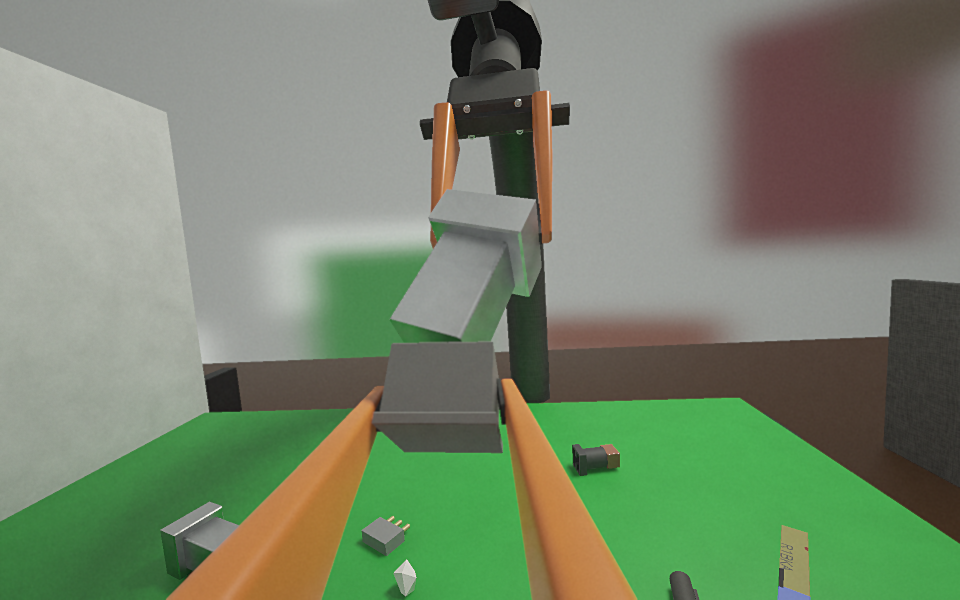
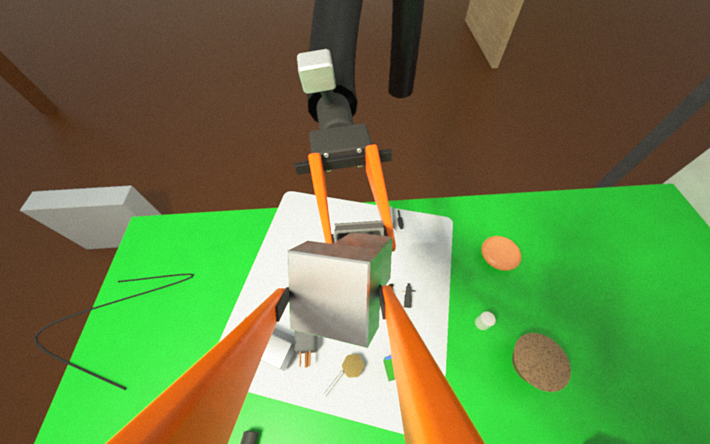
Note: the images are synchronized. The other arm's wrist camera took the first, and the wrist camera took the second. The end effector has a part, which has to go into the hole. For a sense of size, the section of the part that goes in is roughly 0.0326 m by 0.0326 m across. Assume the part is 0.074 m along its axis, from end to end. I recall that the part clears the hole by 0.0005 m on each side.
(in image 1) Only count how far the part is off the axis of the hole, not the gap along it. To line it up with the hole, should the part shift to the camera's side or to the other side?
the camera's side
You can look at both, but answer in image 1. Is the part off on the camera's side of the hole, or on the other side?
the other side
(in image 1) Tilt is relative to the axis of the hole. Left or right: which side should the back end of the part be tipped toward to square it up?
Left
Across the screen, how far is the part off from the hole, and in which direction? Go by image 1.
7 mm to the left
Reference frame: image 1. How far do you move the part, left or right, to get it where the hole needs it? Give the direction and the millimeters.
7 mm right
